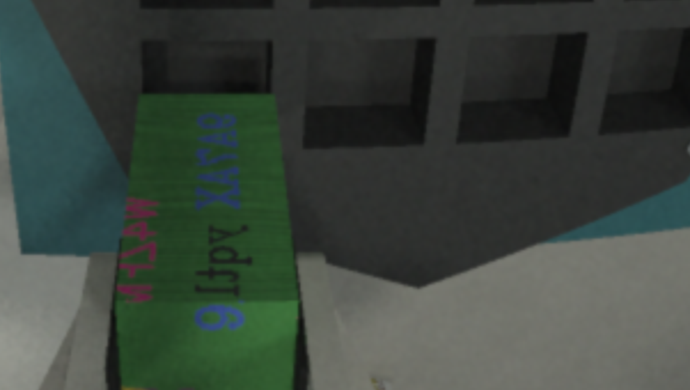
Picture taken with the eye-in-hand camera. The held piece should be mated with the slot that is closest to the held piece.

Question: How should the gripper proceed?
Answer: It's lined up and straight, so guide it straight in.
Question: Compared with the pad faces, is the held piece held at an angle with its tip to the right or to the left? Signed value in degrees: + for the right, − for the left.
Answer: 0.0
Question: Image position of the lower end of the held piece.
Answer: (206, 149)
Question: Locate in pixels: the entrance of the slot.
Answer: (206, 97)
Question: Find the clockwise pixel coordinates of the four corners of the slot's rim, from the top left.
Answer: (140, 40), (273, 40), (269, 149), (144, 149)
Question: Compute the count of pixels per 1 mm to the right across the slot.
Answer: 4.6
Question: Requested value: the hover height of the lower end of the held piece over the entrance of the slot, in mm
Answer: 20.4 mm
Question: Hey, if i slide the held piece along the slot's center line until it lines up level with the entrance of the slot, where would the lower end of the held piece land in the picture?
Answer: (206, 97)
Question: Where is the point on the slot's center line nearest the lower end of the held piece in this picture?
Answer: (206, 149)
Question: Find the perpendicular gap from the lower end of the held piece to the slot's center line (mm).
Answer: 0.0 mm
